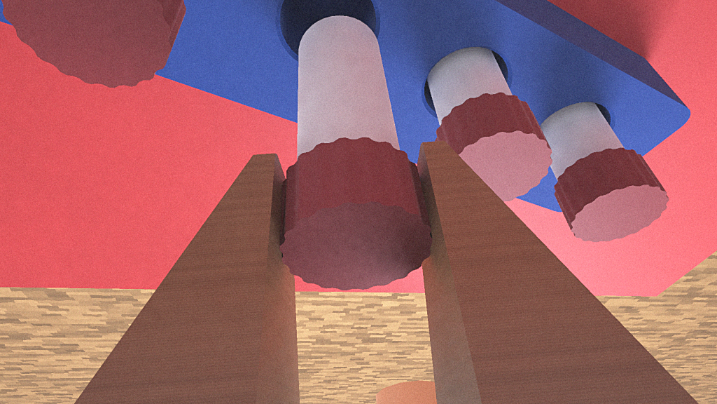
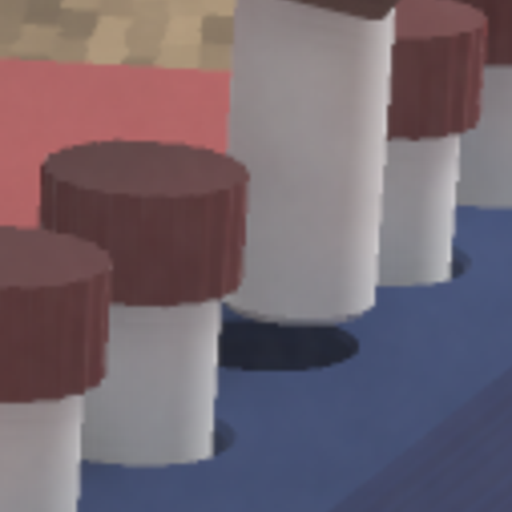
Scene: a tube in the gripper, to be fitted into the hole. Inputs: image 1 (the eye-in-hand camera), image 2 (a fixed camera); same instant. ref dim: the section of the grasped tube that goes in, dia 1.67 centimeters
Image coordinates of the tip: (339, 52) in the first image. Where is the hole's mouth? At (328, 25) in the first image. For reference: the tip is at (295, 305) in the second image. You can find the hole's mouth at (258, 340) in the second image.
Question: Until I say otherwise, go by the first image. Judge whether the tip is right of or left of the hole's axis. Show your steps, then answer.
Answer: Tip at (339, 52), hole at (328, 25)
Gap along the axis ≈ 3.5 mm
Pushed straight in, it lands at (338, 43)
Its miss has a component of 9.1 px right
Scale that way ≈ 4.77 px/mm
Offset = 9.1 / 4.77 = 1.9 mm
Answer: Right
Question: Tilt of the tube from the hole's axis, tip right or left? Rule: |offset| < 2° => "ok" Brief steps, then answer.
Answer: Tip at (339, 52)
50 mm back along its center line: (357, 251)
If it were straight, that would be at (352, 252)
The difference has a component of 5.4 px right
At about 7.36 px/mm, that's 5.4 / 7.36 = 0.7 mm
Its back end leans asin(0.7 / 50) = 1° that way, so its tip points left
Answer: ok
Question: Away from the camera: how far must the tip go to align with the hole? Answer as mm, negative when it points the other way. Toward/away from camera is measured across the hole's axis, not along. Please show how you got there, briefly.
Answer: The first image: tip at (339, 52), hole at (328, 25)
The second image: tip at (295, 305), hole at (258, 340)
Let g be the gap along the axis, d the offset away from the first image's camera, and s the offset to the right in the first image
s ≈ 1.9 mm
In the first image it looks 5.2 mm out along the axis: 0.47 g + 0.88 d - 0.02 s = 5.2
In the second image it looks 4.0 mm out along the axis: 0.95 g + 0.04 d + 0.29 s = 4.0
Solving: g = 3.5 mm, d = 4.1 mm
Answer: -4.1
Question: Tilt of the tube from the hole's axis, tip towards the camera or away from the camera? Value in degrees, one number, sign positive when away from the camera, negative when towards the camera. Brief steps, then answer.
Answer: Tip at (339, 52)
50 mm back along its center line: (357, 251)
If it were straight, that would be at (352, 252)
The difference has a component of 0.4 px towards the camera
At about 4.15 px/mm, that's 0.4 / 4.15 = 0.1 mm
Its back end leans asin(0.1 / 50) = 0° that way
Answer: 0
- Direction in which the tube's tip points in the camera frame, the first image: [-0.08, -0.76, 0.65]
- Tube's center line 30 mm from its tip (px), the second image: (312, 32)
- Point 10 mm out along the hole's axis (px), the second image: (264, 251)
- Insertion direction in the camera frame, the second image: [-0.02, 0.93, 0.36]
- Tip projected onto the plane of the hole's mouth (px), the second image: (293, 336)
